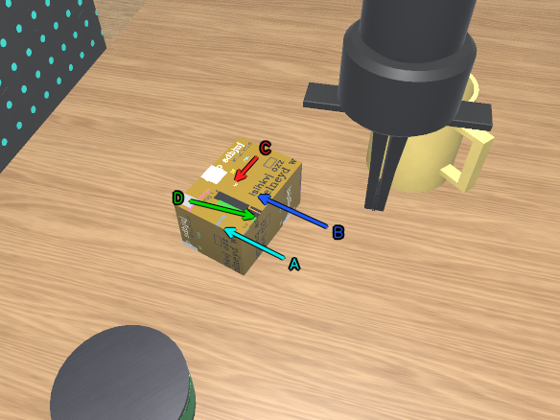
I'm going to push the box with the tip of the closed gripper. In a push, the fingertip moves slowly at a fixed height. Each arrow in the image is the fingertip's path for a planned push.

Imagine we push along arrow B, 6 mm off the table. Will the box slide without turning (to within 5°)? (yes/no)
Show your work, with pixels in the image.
The push goes from (326, 226) to (260, 196).
In the image, it goes mostly left.
The center of mass is at (241, 203). Projected to the push's height, it's at (242, 218).
The push's line passes above the center of mass.
Pushing left, above the center of mass, turns it counterclockwise.
Answer: no
